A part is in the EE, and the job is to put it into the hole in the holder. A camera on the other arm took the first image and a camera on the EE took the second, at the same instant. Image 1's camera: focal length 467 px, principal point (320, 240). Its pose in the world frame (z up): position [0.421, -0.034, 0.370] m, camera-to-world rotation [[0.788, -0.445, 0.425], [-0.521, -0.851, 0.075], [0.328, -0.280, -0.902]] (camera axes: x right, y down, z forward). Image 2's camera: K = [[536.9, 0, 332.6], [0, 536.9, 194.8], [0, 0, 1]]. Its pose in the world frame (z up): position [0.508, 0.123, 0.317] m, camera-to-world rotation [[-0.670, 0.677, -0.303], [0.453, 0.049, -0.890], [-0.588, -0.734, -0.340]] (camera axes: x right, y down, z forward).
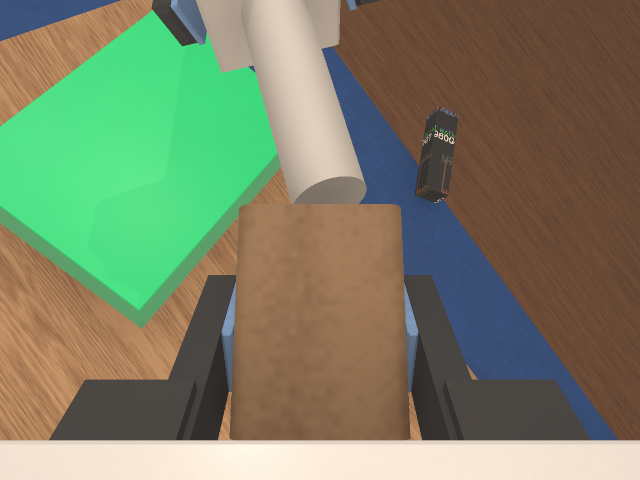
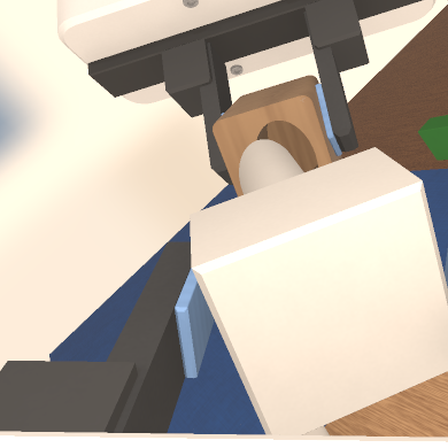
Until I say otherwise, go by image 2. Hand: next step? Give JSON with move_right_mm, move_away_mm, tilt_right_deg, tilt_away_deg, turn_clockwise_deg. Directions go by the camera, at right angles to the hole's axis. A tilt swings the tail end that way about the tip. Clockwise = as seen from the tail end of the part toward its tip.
{"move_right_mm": 2.5, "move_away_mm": -4.6, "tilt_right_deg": -14, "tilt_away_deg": 7, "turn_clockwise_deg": -1}
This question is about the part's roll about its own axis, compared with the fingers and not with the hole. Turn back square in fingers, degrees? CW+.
+17°
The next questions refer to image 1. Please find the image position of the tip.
(329, 200)
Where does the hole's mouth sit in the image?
(308, 227)
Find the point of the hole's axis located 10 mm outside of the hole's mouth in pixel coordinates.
(308, 184)
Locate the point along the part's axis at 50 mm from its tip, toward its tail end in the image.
(276, 22)
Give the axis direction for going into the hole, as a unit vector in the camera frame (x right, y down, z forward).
[0.00, 0.97, -0.23]
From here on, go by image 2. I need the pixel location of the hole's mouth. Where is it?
(287, 162)
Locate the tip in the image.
(271, 181)
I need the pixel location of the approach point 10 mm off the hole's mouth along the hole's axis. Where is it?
(283, 173)
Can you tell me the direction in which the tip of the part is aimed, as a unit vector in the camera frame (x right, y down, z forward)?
[-0.26, -0.31, 0.91]
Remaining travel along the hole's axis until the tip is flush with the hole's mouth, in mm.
6.8 mm
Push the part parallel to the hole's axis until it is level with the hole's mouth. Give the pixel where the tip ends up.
(274, 174)
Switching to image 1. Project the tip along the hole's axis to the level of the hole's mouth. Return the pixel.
(330, 230)
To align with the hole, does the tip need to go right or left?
Left
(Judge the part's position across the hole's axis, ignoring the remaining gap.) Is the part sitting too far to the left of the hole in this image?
No
